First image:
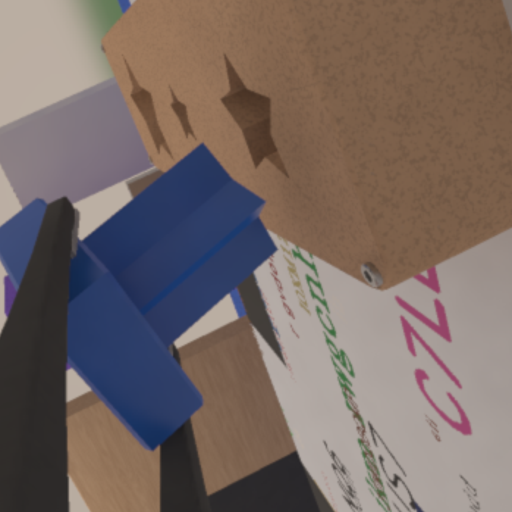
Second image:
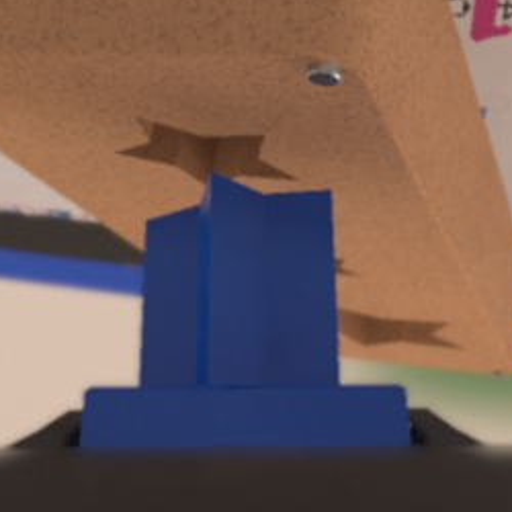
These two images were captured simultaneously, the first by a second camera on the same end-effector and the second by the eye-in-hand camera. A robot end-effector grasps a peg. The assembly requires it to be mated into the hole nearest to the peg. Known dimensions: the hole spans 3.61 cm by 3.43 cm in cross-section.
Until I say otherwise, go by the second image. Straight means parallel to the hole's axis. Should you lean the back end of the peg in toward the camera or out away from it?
away

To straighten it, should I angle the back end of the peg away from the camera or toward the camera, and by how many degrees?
Away from the camera, 12 degrees

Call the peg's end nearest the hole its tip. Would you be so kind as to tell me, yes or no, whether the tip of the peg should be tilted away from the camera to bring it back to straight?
No

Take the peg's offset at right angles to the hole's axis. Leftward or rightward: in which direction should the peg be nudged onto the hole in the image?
Leftward

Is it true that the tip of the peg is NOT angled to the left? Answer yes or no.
no

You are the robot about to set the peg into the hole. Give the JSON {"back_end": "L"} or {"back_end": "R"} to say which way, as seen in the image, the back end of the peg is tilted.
{"back_end": "R"}

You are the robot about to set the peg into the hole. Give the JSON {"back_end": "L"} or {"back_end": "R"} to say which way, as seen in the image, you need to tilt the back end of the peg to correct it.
{"back_end": "L"}

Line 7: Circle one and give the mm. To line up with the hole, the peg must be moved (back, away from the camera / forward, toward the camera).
Back, away from the camera, 13.0 mm

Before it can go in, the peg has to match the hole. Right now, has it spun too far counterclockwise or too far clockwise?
clockwise

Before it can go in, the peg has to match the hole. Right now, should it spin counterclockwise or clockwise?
counterclockwise

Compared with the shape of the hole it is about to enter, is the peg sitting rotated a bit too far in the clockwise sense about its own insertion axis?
Yes
